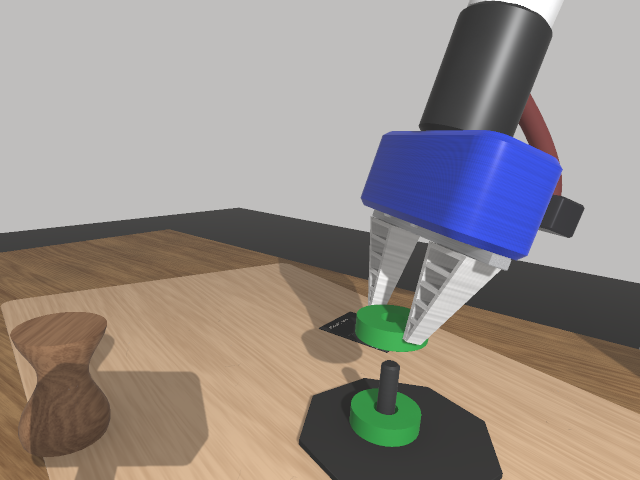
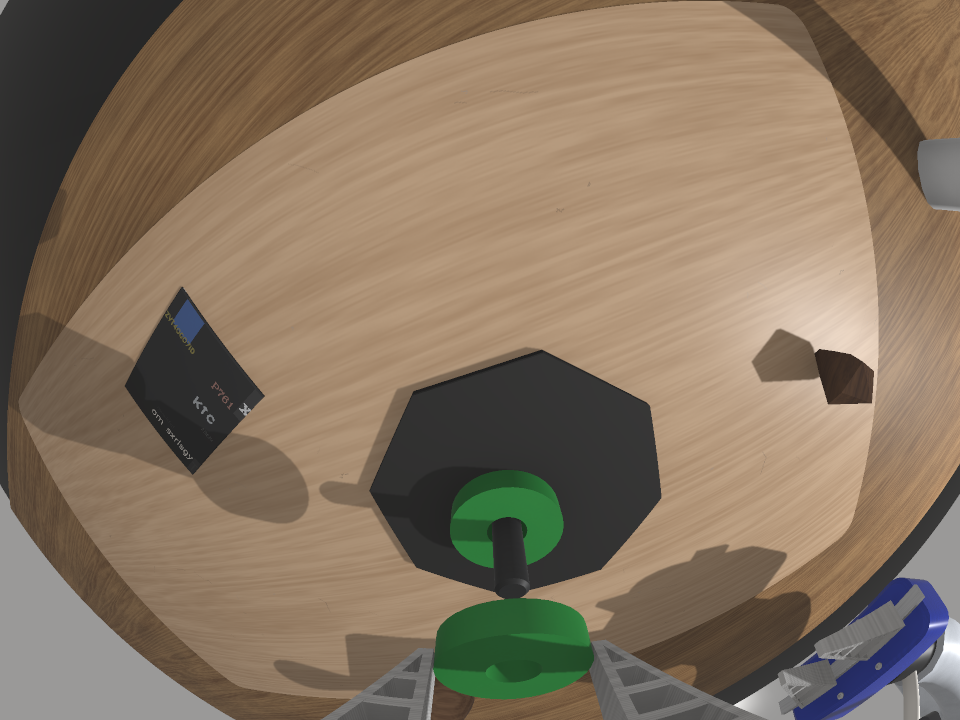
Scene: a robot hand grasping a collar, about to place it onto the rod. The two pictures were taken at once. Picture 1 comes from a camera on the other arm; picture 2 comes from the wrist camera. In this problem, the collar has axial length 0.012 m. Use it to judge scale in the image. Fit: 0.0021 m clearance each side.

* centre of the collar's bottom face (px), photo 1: (391, 335)
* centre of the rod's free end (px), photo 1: (390, 363)
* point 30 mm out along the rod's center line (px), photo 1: (395, 319)
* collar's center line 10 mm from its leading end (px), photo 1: (392, 320)
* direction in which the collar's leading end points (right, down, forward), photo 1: [-0.07, 0.97, 0.21]
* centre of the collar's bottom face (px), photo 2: (511, 639)
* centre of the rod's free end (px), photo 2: (512, 592)
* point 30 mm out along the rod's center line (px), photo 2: (519, 667)
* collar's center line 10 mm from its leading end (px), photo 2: (513, 666)
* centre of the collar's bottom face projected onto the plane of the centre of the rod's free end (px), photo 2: (508, 594)
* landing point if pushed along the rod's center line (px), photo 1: (388, 362)
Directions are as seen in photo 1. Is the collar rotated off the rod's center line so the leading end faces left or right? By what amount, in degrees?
0°
